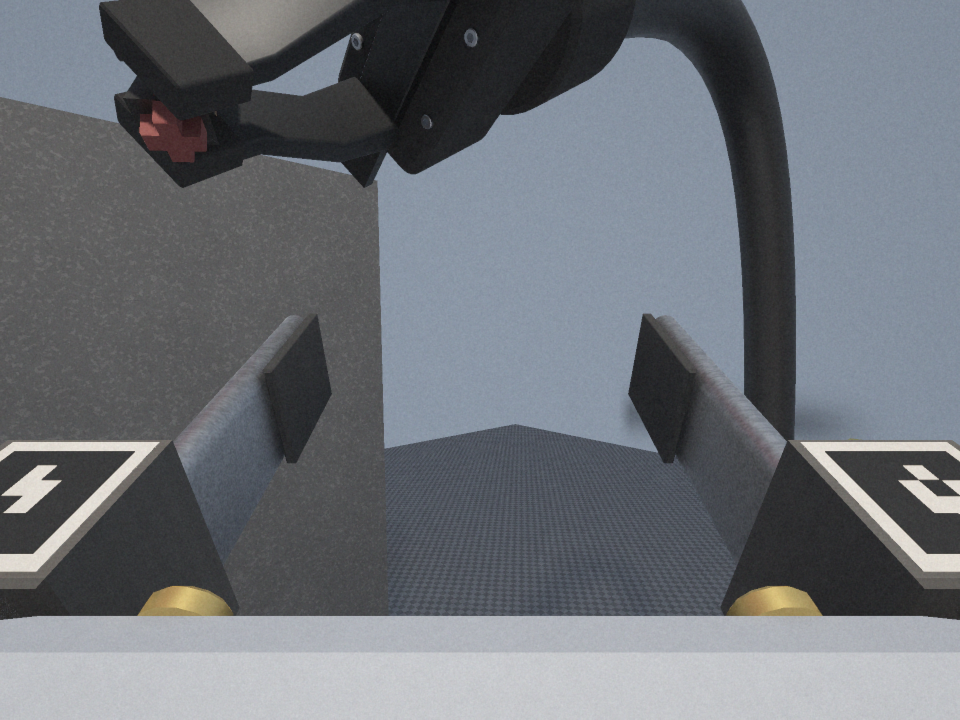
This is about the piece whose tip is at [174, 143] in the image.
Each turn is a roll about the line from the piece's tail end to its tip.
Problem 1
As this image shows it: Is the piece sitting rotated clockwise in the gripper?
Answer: No
